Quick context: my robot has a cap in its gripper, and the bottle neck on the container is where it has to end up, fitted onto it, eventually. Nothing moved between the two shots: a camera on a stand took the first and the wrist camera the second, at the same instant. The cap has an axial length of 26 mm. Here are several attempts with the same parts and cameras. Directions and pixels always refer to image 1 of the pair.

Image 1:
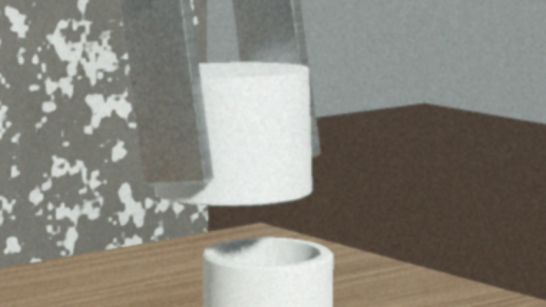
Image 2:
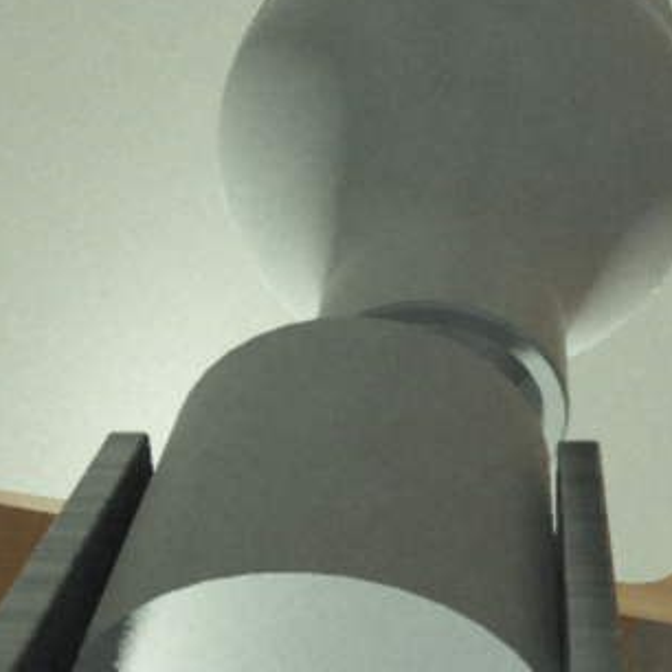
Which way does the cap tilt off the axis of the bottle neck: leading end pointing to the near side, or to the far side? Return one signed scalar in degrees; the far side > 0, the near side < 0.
-2
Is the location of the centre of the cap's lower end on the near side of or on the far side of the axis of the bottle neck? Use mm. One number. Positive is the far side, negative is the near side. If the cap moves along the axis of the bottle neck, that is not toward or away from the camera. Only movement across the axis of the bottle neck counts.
-1
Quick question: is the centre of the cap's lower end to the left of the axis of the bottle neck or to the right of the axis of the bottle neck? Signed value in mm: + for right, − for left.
-7
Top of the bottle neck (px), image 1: [267, 251]
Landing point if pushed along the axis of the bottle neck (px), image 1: [233, 252]

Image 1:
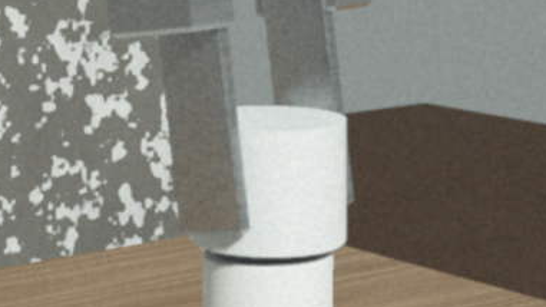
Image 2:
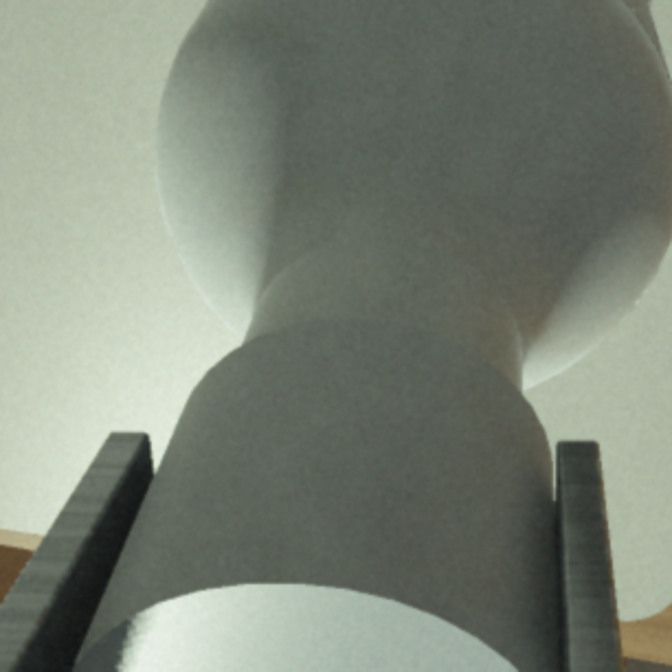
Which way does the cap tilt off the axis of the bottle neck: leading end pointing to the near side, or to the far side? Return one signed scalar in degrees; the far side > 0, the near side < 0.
0
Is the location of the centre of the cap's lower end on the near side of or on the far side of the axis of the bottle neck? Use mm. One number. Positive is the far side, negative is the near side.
0
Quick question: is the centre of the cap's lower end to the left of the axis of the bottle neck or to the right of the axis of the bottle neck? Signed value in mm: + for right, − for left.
0
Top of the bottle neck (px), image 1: [267, 251]
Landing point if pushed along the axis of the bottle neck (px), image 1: [267, 251]

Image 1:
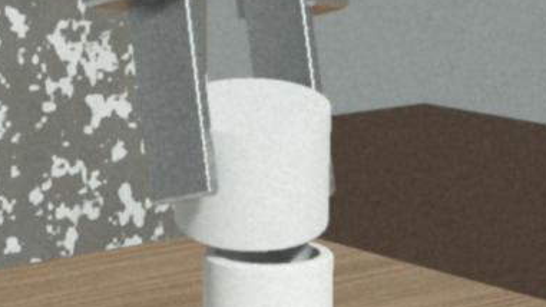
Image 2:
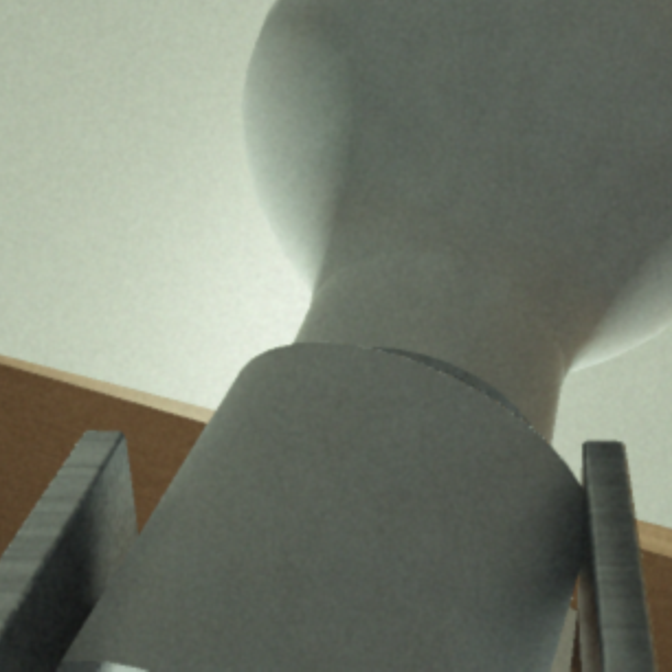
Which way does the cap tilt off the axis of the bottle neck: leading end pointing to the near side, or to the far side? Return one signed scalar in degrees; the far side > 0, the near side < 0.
12
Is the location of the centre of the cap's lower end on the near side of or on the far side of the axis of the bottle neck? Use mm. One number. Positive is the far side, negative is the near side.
6
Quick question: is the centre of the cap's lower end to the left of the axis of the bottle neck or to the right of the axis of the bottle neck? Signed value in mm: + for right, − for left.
-4
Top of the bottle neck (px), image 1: [267, 251]
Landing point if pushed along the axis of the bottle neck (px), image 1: [250, 245]
